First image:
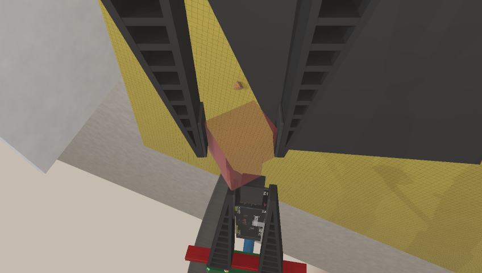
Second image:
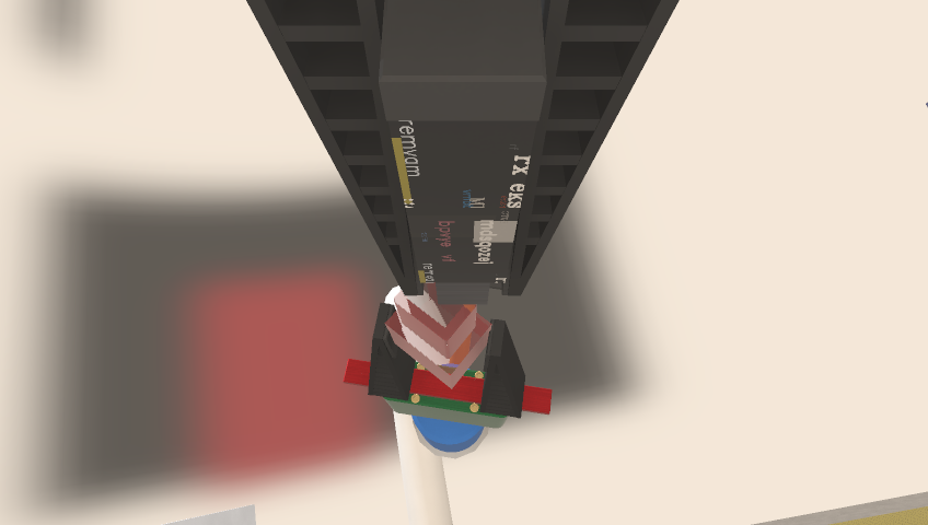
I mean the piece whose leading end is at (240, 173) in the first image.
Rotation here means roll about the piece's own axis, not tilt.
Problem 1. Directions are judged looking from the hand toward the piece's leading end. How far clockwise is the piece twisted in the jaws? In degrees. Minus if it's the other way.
-30
